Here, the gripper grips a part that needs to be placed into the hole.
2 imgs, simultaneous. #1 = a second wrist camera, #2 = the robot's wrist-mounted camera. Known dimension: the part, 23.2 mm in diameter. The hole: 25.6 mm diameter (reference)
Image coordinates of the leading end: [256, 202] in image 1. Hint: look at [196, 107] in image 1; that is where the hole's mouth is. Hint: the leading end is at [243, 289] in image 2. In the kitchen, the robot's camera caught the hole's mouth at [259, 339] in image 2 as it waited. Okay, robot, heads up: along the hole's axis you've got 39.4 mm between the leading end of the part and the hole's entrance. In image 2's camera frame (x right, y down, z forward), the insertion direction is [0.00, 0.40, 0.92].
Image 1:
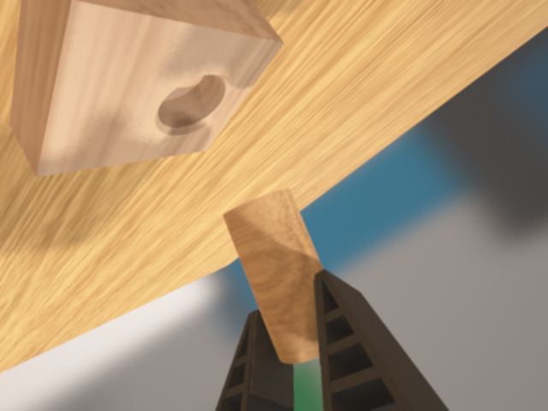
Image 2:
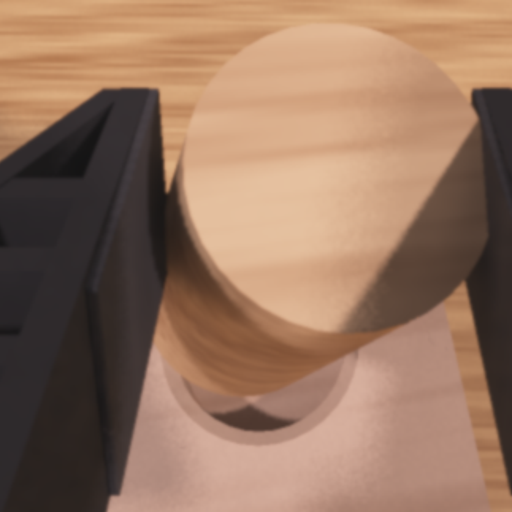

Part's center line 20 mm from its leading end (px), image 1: [279, 260]
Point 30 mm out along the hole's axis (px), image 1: [241, 178]
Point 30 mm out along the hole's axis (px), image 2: [247, 304]
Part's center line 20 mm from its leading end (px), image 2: [275, 251]
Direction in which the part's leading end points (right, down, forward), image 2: [-0.22, 0.39, 0.89]
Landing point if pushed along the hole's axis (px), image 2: [260, 339]
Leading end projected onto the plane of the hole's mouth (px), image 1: [195, 107]
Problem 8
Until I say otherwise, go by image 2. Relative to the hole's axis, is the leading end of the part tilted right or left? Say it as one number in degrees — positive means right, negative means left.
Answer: -12
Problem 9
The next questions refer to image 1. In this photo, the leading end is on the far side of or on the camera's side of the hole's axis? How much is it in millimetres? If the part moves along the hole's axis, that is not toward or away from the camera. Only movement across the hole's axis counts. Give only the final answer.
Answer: 0.1 mm to the far side
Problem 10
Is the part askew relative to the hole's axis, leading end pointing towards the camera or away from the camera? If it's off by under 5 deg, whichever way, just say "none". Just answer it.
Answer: Towards
